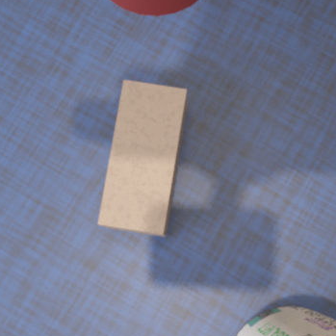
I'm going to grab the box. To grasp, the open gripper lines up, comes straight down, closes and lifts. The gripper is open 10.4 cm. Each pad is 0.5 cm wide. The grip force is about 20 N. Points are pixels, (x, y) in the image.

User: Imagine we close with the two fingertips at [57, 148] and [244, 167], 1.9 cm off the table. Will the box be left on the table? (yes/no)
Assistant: no
